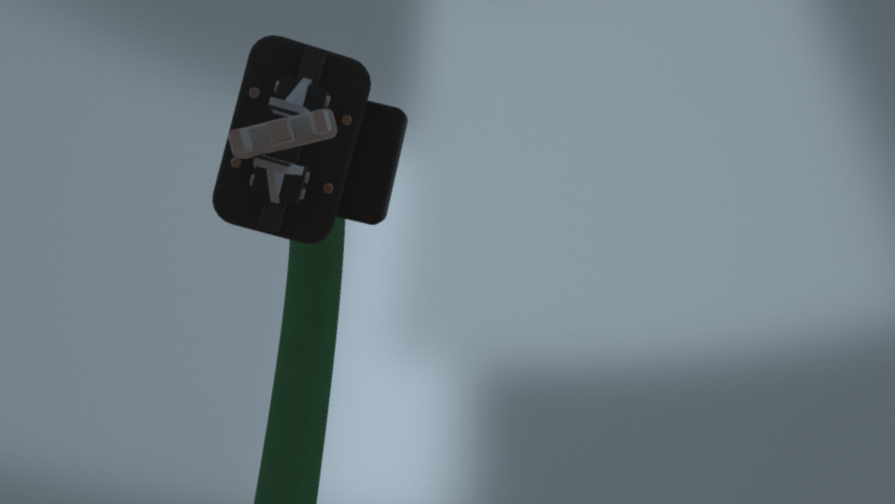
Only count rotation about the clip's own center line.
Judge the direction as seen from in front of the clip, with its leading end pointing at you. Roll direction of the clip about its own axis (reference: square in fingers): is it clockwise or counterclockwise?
Counterclockwise
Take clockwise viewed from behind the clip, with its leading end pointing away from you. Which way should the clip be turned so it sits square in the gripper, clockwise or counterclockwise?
Counterclockwise
